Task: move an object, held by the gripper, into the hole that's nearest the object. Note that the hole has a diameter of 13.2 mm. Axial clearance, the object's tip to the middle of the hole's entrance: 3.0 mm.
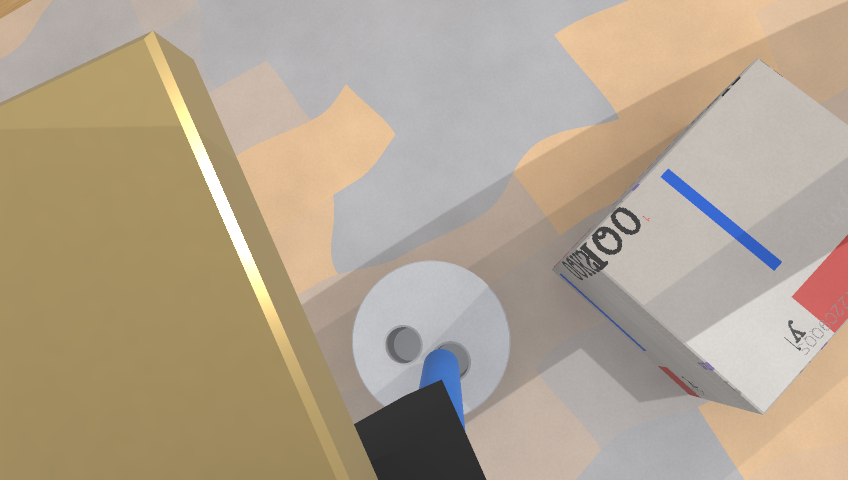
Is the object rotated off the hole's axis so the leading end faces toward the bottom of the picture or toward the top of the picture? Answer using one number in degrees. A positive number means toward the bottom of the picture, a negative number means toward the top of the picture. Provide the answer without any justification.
-10
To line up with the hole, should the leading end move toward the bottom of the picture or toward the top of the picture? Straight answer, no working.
Up
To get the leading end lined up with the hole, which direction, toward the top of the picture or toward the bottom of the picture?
Up
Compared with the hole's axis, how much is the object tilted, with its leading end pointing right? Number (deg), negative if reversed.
-2
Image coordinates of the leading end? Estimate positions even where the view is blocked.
(441, 366)
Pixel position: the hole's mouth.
(450, 361)
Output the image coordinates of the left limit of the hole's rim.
(432, 361)
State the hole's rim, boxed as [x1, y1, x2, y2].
[432, 343, 468, 380]
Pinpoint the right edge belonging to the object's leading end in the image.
(457, 366)
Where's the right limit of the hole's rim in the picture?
(468, 361)
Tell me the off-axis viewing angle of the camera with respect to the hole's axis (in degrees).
3
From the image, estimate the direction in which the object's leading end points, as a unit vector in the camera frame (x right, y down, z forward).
[0.04, 0.00, 1.00]
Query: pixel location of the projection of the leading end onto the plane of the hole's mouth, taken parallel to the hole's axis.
(441, 365)
